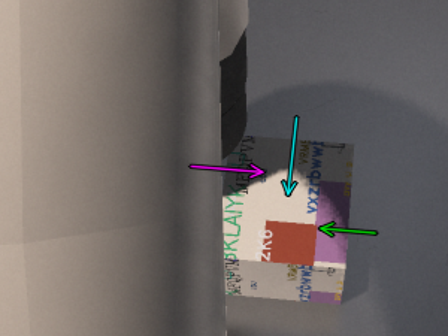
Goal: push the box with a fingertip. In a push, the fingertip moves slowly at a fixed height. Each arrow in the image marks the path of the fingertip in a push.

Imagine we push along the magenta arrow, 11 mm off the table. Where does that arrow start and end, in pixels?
From (190, 166) to (262, 172)

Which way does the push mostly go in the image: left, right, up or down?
right

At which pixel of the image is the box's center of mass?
(285, 219)

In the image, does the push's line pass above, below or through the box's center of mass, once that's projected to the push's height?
Above it

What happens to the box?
It slides, and turns clockwise by about 15° (seen from above).
